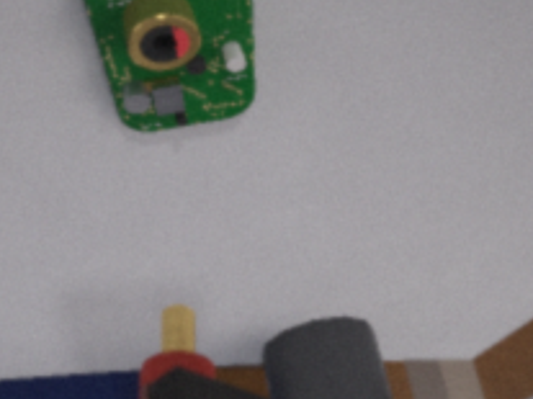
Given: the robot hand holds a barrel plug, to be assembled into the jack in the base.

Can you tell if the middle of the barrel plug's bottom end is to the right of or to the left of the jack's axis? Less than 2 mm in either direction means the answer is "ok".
Left
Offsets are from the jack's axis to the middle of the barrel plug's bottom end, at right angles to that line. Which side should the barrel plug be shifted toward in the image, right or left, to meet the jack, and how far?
Right, 7.2 mm
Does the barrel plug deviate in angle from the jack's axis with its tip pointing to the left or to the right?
Right
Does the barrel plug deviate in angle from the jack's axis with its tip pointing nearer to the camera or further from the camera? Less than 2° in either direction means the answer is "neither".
Further
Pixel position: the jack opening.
(164, 44)
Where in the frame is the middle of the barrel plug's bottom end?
(178, 310)
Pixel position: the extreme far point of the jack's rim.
(166, 53)
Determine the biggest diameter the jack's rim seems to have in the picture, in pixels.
26 px
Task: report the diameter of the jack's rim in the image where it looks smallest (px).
19 px
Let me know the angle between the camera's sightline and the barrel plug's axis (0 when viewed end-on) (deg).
55.0°
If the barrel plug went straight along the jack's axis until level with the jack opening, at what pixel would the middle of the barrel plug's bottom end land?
(133, 56)
